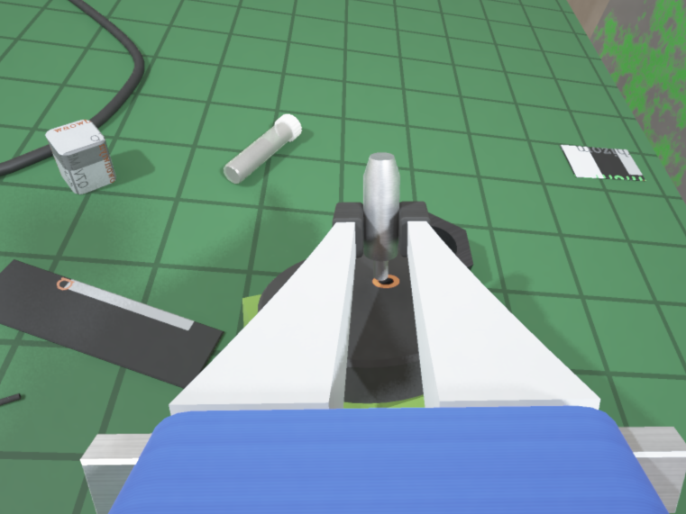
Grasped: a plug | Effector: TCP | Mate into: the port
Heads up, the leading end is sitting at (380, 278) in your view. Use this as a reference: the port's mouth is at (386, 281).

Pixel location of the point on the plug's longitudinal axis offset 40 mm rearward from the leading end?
(381, 177)

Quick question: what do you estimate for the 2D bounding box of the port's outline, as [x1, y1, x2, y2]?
[378, 277, 393, 285]

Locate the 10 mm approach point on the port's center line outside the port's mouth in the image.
(385, 257)

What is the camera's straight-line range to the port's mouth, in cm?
19.4 cm

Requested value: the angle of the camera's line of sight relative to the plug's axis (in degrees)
56°

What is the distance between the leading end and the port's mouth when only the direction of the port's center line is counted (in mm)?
2.4 mm

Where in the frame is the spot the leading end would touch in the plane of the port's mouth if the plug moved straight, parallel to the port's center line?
(380, 283)

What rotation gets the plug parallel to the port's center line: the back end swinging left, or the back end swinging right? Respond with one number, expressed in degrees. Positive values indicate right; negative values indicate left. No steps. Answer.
-1

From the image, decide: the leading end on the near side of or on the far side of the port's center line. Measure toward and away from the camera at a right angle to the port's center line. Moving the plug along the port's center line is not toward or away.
Near side

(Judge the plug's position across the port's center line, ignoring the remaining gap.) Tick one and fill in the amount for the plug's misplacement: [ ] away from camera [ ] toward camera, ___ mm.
Toward camera, 1.8 mm

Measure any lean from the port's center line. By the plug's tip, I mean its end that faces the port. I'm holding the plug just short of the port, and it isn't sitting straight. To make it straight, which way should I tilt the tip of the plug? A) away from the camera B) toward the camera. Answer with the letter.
B

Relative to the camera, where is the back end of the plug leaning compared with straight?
Toward the camera

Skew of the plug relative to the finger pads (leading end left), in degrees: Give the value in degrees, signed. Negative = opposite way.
1

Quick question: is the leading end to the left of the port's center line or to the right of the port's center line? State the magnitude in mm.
Left, 2.0 mm

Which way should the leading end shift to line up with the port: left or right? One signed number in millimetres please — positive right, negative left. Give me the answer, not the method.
2.0
